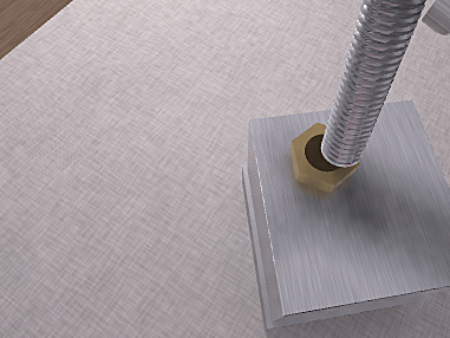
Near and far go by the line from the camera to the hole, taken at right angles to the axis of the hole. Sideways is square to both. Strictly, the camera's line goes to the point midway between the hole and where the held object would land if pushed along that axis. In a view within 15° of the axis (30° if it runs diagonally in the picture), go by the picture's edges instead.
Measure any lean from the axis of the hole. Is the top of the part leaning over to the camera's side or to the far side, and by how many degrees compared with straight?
To the far side, 13 degrees.
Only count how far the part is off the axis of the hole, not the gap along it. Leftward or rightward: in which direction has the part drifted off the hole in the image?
Rightward
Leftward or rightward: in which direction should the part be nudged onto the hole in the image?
Leftward
